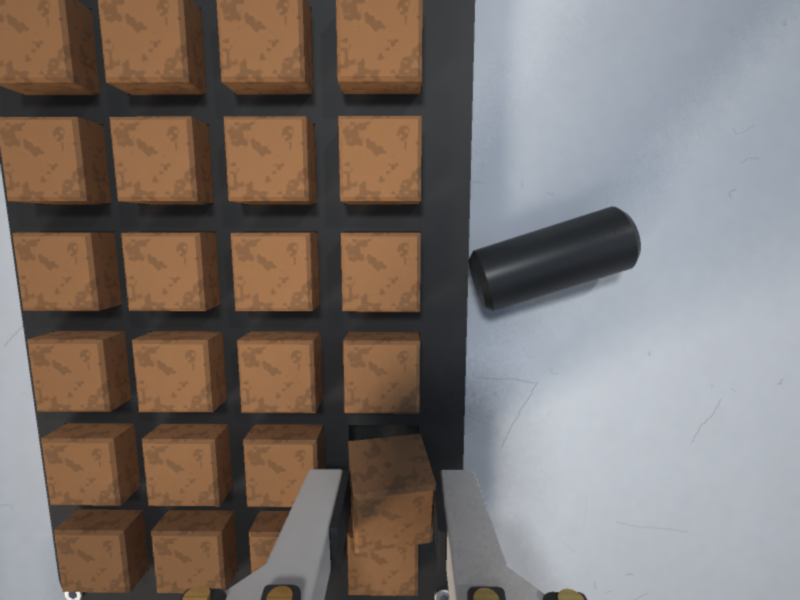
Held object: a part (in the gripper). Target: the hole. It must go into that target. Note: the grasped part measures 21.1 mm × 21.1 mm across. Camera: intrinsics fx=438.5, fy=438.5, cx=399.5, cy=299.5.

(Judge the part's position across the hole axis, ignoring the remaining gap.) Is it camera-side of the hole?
Yes.
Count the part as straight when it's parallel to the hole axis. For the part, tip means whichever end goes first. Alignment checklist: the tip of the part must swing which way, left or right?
right
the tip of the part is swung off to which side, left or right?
left
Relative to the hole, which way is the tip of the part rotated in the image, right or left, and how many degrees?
Left, 12 degrees
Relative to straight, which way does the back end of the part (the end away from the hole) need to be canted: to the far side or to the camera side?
Camera side
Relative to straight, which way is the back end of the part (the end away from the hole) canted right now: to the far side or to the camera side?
Far side
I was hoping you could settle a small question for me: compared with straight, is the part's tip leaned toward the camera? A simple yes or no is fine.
Yes
